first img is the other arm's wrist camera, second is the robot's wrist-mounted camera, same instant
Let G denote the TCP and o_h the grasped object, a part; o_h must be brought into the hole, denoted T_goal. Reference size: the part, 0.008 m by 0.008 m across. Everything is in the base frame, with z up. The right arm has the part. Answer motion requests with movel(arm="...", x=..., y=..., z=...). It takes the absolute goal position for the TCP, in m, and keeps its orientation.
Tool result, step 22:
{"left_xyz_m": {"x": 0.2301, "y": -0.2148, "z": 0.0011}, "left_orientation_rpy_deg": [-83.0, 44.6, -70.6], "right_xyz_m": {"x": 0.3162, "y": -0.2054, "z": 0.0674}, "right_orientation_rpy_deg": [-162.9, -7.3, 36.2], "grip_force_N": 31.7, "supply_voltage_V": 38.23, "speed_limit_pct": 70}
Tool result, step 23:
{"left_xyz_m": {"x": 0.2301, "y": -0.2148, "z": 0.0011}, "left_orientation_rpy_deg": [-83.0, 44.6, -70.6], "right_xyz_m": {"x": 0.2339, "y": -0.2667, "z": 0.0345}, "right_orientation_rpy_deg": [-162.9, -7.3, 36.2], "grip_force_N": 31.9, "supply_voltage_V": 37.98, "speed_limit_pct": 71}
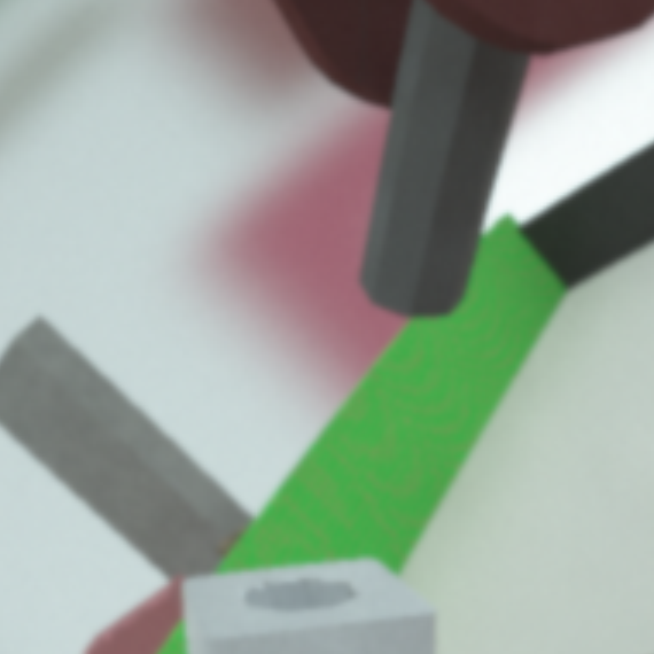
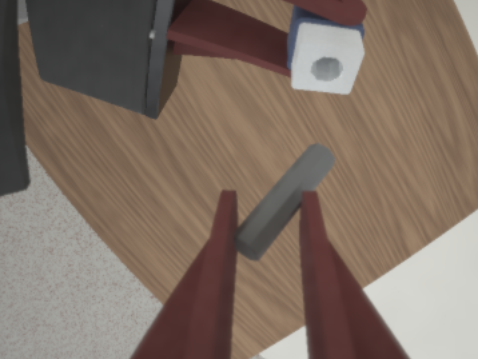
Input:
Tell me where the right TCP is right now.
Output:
{"x": 0.2339, "y": -0.2667, "z": 0.0345}
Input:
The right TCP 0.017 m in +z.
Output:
movel(arm="right", x=0.2339, y=-0.2667, z=0.0515)
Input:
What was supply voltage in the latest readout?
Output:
37.98 V
